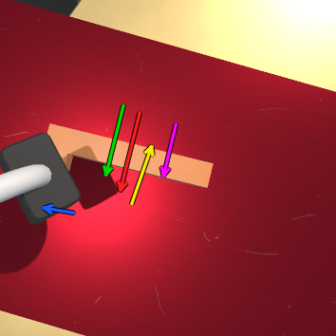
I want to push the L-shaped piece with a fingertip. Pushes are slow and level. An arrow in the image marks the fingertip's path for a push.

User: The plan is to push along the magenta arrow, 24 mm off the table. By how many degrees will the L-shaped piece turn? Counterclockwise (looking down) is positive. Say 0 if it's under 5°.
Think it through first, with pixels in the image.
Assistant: The push goes from (176, 124) to (163, 175).
In the image, it goes mostly down.
The center of mass is at (108, 162).
The push's line passes right of the center of mass.
Pushing down, right of the center of mass, turns it clockwise.
Answer: -15
